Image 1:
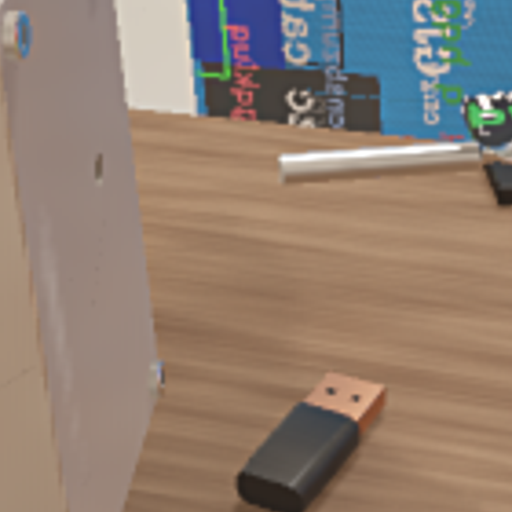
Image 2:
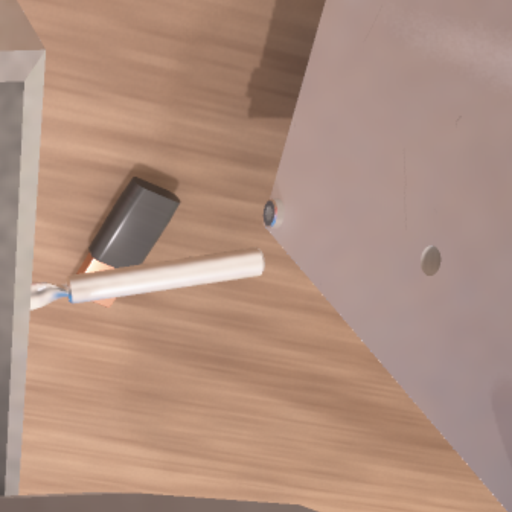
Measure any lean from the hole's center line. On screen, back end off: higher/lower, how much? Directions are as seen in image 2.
Lower, 9°
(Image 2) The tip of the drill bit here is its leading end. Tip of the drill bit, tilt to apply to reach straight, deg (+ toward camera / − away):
-6°
